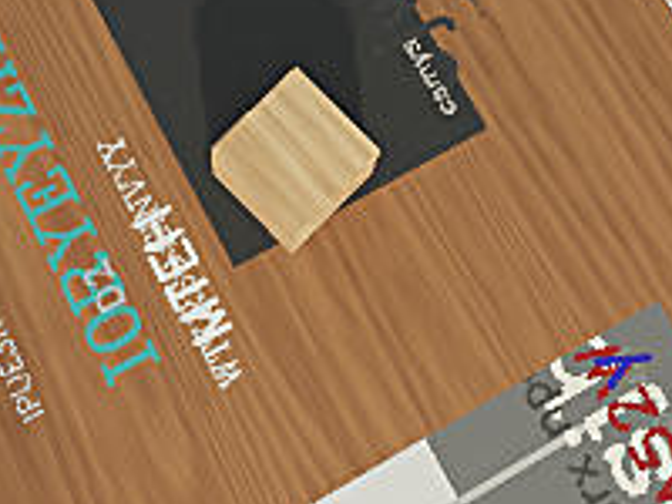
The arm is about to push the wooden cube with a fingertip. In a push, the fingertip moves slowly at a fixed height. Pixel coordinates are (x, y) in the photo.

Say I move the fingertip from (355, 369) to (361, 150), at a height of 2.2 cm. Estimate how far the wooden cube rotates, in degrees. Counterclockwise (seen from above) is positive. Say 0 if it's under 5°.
21

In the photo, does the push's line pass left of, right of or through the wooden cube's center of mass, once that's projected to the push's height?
Right of it

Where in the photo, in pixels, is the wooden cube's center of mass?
(293, 161)

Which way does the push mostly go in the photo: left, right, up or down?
up
